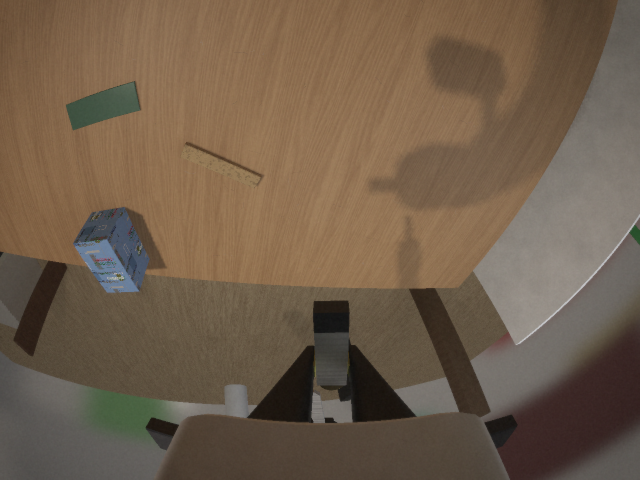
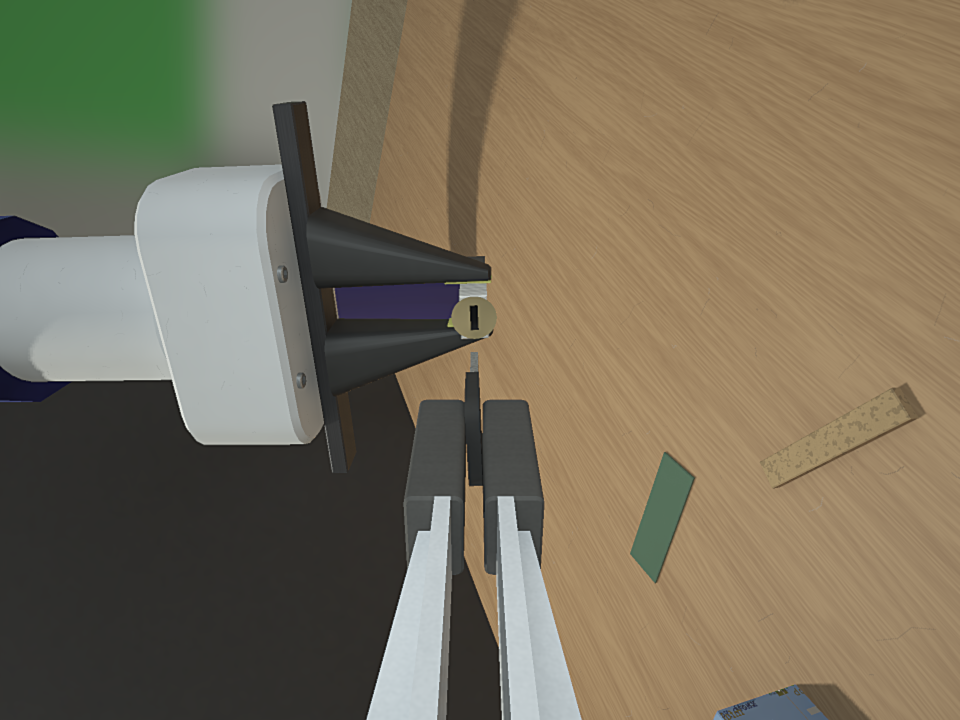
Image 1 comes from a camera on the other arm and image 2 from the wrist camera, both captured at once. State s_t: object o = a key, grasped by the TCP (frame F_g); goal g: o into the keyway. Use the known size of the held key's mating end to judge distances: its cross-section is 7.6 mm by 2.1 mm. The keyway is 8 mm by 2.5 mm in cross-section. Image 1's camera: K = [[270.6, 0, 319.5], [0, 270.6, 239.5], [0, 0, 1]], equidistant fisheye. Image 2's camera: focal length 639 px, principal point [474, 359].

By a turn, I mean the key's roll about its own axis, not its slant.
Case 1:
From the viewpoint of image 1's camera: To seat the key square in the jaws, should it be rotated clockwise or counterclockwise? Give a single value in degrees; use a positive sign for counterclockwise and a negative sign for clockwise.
3
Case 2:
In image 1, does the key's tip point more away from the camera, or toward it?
Toward
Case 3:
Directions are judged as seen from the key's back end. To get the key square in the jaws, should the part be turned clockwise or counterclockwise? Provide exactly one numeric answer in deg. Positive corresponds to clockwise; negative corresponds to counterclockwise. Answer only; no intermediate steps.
3
